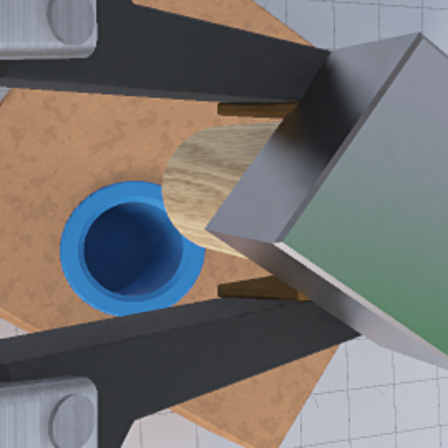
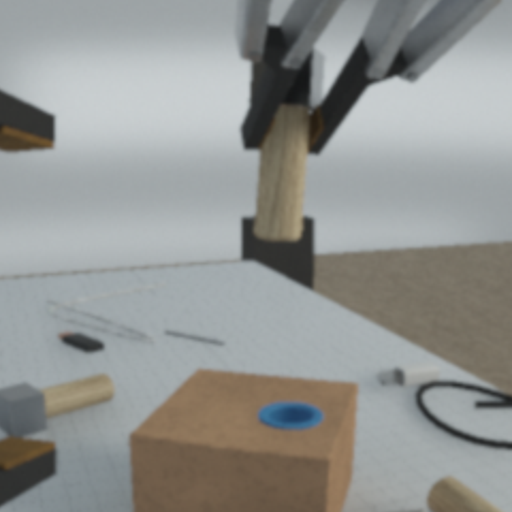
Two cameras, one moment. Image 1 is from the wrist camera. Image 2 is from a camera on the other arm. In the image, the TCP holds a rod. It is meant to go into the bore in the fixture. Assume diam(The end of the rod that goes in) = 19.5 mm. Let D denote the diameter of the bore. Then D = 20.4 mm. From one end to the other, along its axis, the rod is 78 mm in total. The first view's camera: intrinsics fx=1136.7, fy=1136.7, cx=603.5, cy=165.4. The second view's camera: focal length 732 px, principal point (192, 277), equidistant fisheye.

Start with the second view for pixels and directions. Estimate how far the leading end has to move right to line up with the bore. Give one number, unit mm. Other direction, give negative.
7.0

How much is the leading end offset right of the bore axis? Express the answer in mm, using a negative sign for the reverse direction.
-7.0

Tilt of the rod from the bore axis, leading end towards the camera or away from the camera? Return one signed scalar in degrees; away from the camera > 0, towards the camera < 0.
-2

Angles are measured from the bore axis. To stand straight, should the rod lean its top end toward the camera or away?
toward

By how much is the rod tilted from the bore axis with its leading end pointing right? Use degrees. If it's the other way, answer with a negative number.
-4

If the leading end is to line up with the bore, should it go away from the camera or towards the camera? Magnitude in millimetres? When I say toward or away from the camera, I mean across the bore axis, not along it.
5.7 mm away

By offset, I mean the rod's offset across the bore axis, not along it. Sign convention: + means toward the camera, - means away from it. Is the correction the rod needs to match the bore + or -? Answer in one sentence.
The correction is -.

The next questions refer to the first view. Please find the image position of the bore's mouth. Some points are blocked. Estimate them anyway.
(135, 248)

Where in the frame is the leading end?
(224, 187)

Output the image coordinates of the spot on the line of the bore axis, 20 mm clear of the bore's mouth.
(156, 247)

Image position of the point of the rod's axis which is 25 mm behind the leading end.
(275, 192)

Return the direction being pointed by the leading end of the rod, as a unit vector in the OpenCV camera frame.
[-0.56, -0.01, 0.83]

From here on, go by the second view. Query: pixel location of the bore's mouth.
(290, 413)

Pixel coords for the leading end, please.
(277, 238)

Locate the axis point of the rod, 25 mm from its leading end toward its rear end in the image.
(281, 178)

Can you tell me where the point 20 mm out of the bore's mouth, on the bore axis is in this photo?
(291, 371)

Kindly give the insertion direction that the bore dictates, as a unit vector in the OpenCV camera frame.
[0.02, 0.98, 0.21]

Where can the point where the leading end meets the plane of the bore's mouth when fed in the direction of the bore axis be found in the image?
(274, 418)

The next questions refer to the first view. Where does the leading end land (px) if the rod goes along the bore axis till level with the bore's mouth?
(122, 208)
